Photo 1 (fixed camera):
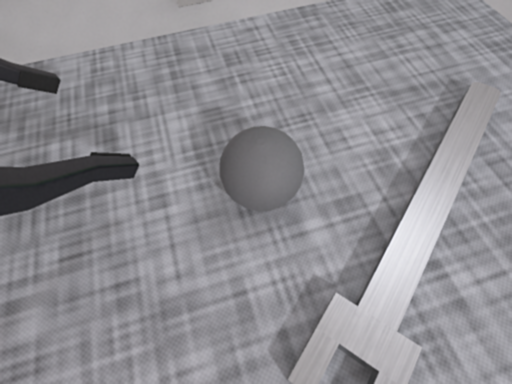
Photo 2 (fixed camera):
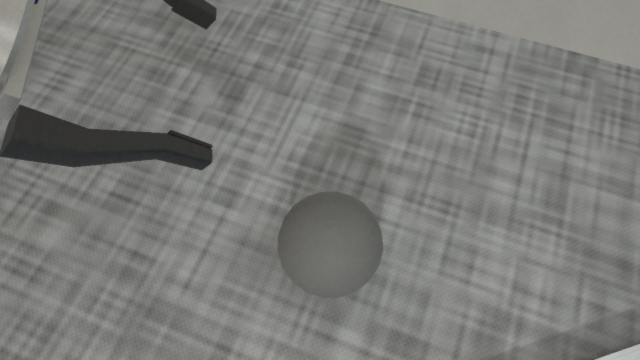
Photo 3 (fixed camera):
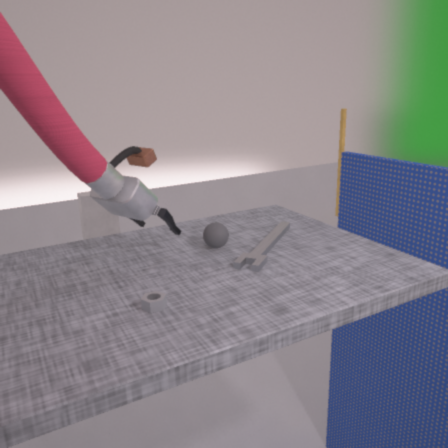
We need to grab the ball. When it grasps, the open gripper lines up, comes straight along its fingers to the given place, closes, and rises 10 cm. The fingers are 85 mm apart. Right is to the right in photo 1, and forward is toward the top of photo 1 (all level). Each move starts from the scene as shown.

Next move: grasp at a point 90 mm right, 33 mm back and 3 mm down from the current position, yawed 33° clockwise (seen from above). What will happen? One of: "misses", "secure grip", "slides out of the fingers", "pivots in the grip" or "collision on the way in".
slides out of the fingers

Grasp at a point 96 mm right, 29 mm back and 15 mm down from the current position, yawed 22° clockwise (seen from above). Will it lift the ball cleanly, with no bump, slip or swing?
Yes.

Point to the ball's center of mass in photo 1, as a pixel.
(261, 169)

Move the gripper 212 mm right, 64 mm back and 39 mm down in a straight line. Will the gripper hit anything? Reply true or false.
true

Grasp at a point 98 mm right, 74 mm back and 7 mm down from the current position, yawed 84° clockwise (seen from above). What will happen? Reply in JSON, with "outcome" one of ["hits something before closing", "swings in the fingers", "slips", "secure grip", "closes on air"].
{"outcome": "hits something before closing"}

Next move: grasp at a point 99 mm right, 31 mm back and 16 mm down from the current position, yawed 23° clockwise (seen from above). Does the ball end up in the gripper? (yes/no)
yes

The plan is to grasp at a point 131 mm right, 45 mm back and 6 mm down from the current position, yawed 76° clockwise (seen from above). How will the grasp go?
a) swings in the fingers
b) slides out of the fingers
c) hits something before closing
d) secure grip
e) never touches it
b

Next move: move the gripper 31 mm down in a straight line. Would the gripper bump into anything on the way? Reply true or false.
false

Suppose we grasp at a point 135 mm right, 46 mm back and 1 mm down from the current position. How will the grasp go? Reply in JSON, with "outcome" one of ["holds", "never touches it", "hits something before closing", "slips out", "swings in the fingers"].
{"outcome": "hits something before closing"}

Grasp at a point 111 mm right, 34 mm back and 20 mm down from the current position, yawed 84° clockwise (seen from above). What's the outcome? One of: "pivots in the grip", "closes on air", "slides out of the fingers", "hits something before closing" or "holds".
holds

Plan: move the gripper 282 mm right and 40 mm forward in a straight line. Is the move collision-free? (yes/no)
no

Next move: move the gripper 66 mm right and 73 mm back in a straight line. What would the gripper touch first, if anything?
Nothing
